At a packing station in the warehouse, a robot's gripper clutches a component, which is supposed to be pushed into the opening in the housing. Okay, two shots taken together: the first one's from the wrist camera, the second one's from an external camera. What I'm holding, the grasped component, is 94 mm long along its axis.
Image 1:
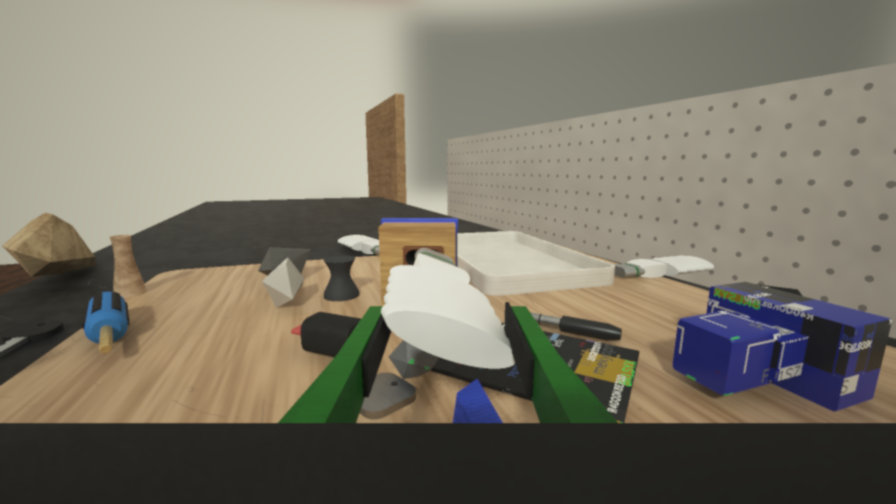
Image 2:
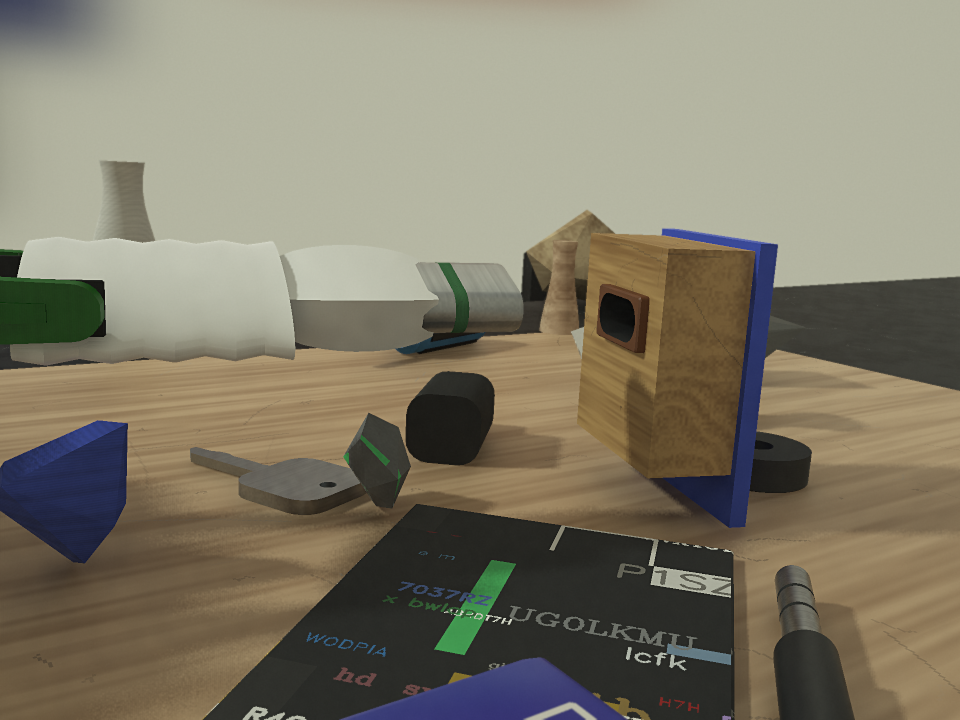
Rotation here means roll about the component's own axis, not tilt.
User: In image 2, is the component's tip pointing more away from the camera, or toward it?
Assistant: away

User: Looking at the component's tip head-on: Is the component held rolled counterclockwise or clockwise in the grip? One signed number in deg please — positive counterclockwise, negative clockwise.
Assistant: 22

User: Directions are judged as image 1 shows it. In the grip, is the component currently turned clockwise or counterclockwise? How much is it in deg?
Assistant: 22 degrees clockwise

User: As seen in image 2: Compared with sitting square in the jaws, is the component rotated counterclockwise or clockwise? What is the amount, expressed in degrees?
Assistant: 22 degrees clockwise

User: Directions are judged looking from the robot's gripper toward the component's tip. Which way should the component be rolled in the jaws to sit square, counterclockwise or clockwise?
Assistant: counterclockwise
